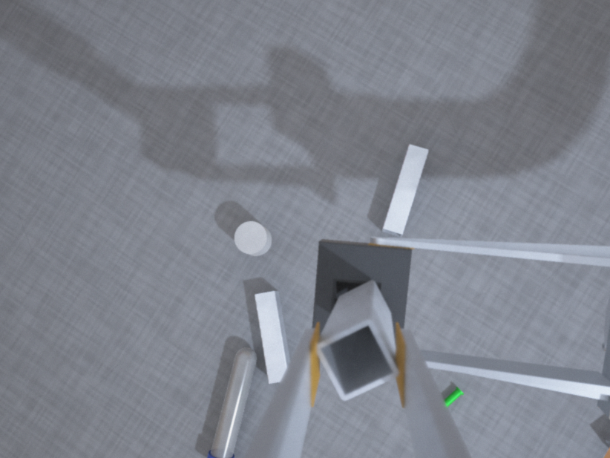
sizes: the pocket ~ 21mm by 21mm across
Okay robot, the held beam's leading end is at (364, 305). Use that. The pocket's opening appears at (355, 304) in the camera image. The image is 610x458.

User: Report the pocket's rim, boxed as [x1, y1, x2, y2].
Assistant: [332, 281, 378, 326]
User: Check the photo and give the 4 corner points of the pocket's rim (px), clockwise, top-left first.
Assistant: (336, 281), (378, 285), (374, 326), (332, 322)
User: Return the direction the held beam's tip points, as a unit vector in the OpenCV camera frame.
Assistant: [0.07, -0.11, 0.99]
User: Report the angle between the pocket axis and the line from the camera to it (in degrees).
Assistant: 11
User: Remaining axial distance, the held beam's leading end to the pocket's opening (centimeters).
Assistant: Can't tell exactly when looking along the axis: about 0 to 2.1 cm. A side view would help.
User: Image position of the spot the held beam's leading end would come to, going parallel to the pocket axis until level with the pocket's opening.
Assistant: (364, 305)
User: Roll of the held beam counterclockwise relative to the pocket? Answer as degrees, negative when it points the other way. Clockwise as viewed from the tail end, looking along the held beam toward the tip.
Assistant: 32
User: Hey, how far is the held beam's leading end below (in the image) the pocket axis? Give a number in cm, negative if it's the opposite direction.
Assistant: 0.0
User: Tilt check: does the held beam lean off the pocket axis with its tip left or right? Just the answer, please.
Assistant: Right
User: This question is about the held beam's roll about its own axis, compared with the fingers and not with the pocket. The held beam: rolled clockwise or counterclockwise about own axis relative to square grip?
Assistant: Counterclockwise
